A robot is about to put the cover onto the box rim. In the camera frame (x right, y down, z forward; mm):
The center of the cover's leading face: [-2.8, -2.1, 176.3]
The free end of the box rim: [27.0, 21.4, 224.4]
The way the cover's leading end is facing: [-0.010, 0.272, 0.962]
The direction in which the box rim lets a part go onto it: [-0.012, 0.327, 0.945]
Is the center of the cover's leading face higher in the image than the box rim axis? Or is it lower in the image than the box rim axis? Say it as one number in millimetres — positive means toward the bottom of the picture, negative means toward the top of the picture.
-6.4
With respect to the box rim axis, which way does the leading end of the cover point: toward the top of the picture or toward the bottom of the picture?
up
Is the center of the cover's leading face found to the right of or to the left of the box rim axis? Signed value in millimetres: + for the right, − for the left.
-30.4
